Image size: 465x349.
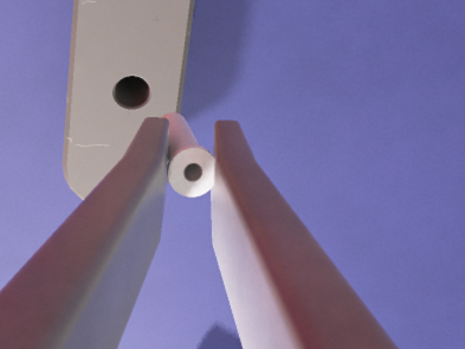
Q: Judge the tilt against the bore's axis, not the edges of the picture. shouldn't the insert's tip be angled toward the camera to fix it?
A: yes
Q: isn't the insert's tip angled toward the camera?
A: no
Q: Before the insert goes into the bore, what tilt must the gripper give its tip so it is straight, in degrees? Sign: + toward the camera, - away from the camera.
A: +16.3°
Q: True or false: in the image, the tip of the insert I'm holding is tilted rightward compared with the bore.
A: False
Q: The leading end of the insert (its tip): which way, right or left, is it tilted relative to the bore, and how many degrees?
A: Left, 4.7°
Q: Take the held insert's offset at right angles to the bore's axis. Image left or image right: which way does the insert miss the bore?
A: Image right
